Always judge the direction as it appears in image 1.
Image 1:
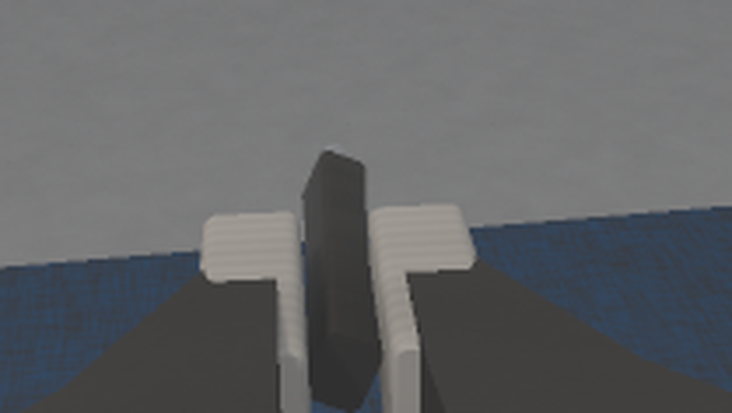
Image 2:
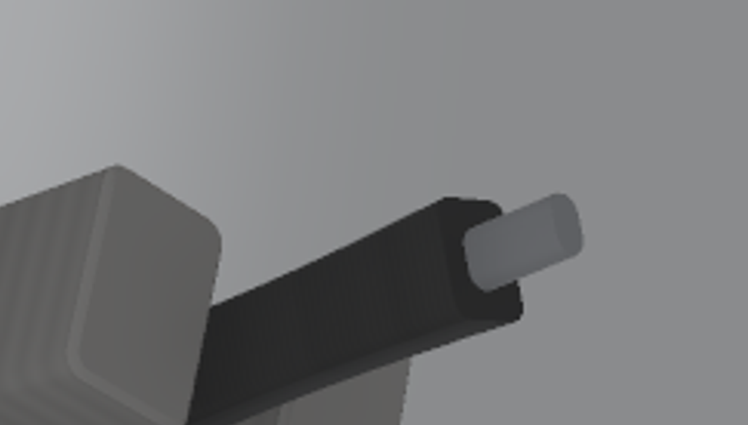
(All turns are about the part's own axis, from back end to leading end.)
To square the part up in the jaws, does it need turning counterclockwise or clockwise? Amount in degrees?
Counterclockwise, 24°
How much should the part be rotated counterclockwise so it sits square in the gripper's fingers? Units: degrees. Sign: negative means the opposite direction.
24
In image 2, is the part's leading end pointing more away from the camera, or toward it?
Toward
